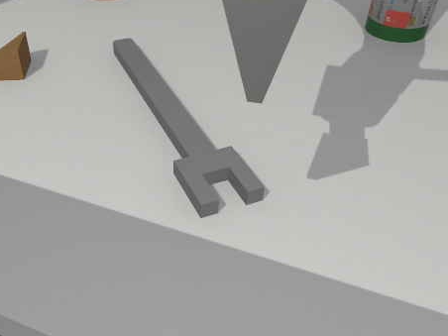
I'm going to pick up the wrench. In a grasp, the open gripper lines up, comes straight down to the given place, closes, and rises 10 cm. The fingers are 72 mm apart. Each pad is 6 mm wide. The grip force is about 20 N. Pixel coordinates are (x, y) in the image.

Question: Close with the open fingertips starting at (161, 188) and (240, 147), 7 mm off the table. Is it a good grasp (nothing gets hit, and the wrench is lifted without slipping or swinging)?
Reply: No
